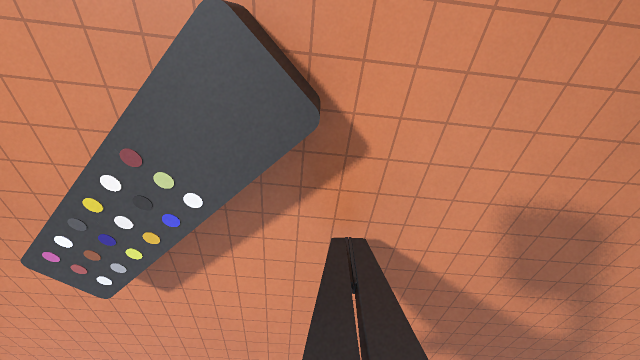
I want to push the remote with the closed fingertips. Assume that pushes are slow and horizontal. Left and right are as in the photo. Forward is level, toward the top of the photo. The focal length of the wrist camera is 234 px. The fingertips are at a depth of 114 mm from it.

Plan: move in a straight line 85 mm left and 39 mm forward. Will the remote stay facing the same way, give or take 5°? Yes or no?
No
